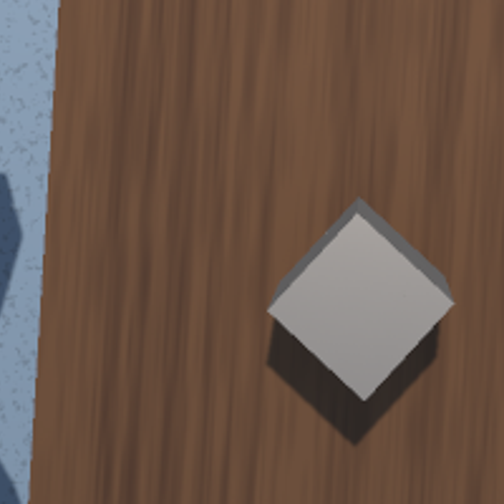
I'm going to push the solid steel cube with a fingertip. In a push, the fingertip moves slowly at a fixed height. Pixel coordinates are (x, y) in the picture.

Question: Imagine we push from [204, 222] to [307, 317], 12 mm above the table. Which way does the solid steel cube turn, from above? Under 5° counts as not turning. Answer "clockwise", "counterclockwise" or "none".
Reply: counterclockwise
